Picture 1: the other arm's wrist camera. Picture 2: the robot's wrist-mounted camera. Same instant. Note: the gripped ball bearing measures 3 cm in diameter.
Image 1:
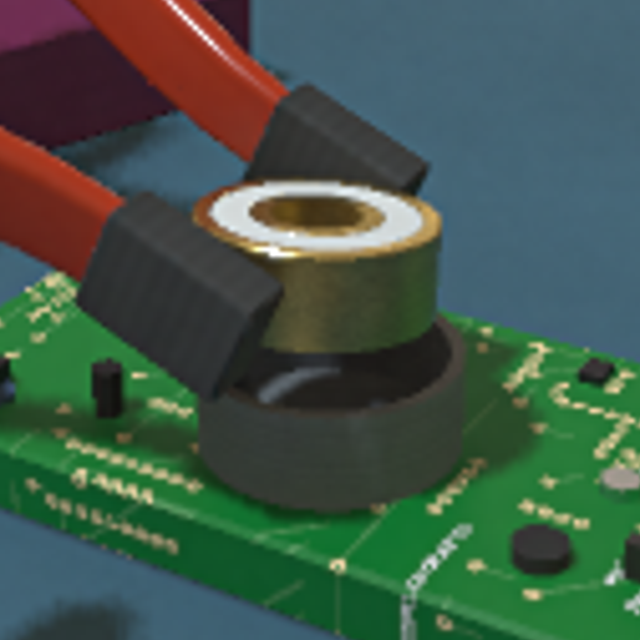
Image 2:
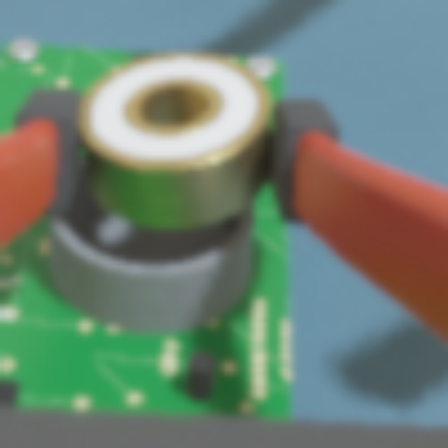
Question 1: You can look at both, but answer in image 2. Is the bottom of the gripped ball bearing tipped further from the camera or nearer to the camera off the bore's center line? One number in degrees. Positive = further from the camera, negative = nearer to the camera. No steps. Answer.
0.6

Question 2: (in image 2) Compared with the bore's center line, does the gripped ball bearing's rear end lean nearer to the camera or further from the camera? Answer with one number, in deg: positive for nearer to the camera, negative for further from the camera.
0.6

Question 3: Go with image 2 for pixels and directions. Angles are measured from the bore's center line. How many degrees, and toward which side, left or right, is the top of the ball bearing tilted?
7.6 degrees, left

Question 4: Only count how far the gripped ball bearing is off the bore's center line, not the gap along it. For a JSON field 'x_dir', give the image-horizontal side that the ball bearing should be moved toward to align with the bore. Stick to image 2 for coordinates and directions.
left

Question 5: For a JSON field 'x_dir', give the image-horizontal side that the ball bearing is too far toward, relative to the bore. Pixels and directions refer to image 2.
right

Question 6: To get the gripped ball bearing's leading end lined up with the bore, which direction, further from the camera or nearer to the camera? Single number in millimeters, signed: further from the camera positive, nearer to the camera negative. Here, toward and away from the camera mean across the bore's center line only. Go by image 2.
0.2
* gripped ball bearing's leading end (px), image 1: (312, 305)
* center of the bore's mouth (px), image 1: (330, 348)
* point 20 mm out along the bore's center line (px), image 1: (330, 203)
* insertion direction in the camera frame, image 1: [0.01, 0.92, 0.40]
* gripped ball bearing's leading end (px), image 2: (180, 165)
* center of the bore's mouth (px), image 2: (152, 202)
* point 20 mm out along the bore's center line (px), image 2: (156, 102)
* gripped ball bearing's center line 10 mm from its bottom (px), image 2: (174, 115)
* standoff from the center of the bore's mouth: 8.0 mm
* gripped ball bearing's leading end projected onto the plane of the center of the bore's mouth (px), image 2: (178, 204)
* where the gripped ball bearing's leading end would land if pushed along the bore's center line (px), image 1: (312, 362)
